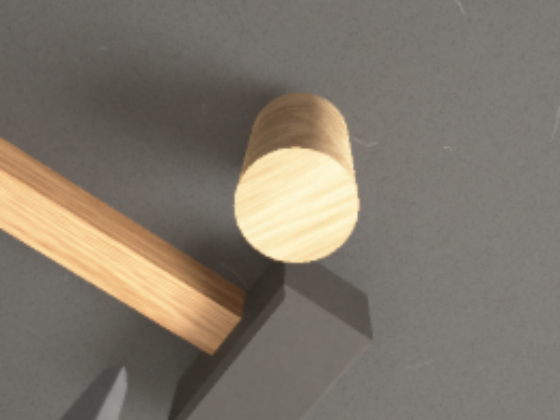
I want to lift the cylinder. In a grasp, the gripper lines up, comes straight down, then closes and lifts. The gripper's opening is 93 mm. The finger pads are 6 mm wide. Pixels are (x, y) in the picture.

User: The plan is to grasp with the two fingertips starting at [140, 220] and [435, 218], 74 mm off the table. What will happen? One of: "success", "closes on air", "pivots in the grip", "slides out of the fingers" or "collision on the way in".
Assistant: closes on air
